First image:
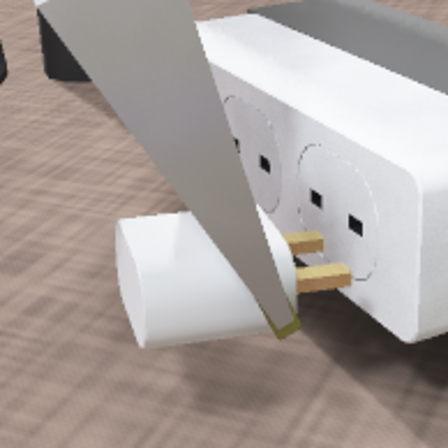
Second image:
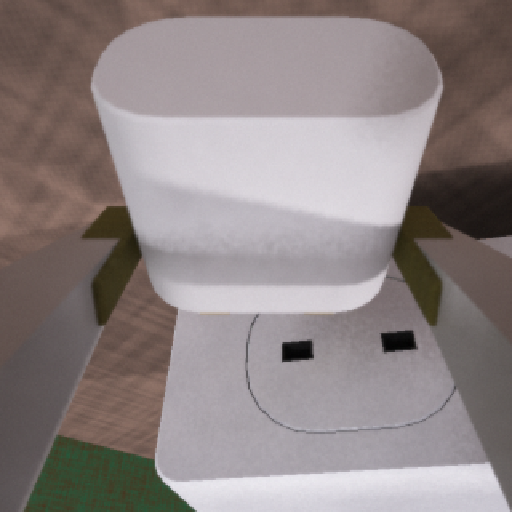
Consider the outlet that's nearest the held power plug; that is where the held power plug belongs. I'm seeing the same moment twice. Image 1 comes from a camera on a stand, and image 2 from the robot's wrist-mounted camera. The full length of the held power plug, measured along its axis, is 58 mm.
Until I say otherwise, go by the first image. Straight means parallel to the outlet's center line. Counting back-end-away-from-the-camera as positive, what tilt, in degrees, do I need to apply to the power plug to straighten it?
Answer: -9 degrees
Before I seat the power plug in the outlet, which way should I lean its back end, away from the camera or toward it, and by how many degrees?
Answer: Toward the camera, by 9 degrees.
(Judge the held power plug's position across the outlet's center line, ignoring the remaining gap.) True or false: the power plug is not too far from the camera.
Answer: True
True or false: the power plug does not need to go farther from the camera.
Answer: False
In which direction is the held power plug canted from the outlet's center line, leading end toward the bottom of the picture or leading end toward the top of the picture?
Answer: Down
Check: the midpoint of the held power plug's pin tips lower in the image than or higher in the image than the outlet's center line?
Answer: Lower
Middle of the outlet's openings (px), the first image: (335, 211)
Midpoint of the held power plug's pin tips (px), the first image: (334, 256)
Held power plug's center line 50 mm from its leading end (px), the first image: (159, 278)
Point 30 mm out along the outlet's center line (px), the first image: (244, 234)
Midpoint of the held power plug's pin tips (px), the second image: (267, 307)
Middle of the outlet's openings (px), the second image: (347, 346)
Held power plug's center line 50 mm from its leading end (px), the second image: (267, 115)
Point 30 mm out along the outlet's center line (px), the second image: (333, 259)
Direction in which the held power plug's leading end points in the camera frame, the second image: [0.00, 0.67, 0.74]
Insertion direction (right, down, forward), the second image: [0.19, 0.69, 0.70]
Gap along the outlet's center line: 10.0 mm
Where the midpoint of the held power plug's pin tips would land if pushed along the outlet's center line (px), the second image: (275, 332)
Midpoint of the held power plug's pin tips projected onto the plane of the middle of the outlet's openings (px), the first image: (364, 248)
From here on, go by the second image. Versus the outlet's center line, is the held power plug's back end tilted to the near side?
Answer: Yes
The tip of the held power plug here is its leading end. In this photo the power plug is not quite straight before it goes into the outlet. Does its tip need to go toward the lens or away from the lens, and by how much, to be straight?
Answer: Toward the lens, 4°
